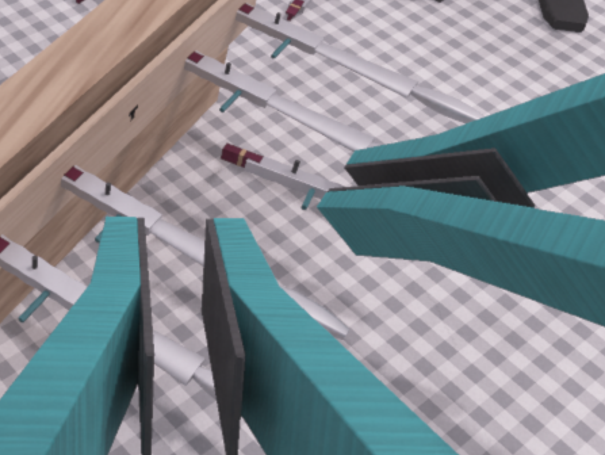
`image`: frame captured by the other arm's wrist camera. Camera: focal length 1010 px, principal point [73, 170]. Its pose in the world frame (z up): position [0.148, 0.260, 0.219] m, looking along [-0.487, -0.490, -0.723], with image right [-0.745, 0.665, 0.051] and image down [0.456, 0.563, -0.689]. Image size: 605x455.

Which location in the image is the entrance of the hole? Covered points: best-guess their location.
[132, 114]

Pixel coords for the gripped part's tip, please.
[222, 151]

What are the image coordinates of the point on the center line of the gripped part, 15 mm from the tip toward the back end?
[281, 173]

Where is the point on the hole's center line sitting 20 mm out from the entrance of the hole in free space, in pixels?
[200, 149]

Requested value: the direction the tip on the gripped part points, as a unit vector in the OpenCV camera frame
[-0.90, -0.36, 0.25]

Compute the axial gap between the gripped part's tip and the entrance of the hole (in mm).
24

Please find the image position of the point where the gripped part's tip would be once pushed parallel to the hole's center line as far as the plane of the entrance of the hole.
[139, 108]

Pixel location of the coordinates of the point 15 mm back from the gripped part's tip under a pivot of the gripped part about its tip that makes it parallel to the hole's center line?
[276, 179]

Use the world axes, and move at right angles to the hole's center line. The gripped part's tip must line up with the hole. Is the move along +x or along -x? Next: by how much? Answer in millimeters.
3 mm +x

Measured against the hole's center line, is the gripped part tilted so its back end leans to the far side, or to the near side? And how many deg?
8° to the far side

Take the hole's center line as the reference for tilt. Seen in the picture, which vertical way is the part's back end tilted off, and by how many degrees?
Up, 7°

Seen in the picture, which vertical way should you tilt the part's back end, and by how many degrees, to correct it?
Down, 7°

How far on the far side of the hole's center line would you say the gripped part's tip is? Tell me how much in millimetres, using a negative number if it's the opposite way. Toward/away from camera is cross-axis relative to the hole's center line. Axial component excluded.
2

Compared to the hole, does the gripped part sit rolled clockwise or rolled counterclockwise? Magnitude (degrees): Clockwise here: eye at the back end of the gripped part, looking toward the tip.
Can't tell exactly from this view: somewhere between 40° clockwise and 3° counterclockwise. I'd look again from closer, or from another side.

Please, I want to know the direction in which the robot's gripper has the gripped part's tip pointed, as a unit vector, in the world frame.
[0.38, -0.92, 0.02]
